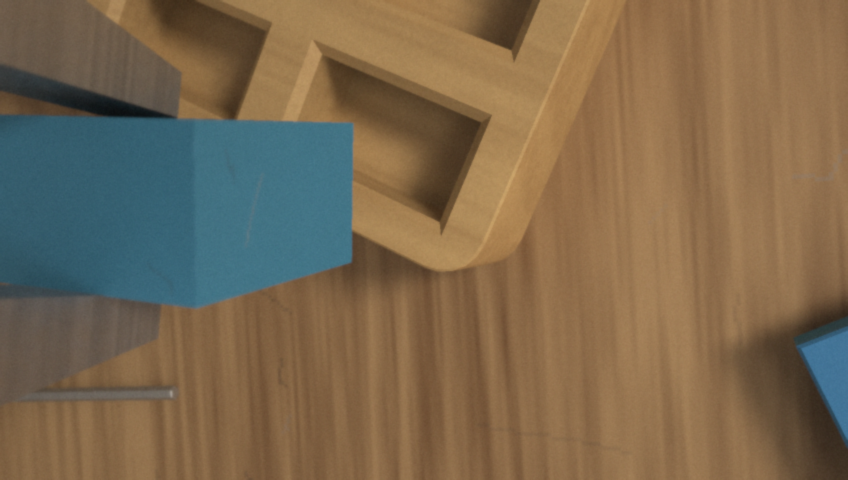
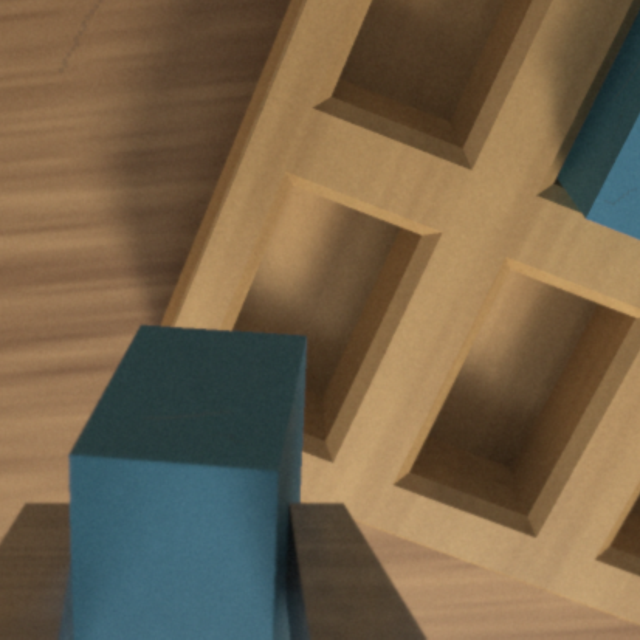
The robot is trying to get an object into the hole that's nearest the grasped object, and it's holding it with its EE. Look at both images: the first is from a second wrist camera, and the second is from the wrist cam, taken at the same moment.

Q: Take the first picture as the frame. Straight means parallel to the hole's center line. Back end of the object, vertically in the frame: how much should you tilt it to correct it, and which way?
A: 5°, up
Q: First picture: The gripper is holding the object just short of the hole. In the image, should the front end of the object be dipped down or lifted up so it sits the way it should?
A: down
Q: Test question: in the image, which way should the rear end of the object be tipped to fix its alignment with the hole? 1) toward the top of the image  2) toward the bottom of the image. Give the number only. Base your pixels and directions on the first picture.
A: 1
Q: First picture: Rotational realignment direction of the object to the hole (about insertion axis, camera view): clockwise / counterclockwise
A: clockwise
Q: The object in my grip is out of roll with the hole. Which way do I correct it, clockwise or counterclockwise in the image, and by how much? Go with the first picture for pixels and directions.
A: Clockwise, by 20°.
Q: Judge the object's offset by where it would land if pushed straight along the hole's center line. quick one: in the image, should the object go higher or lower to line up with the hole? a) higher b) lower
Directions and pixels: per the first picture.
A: a
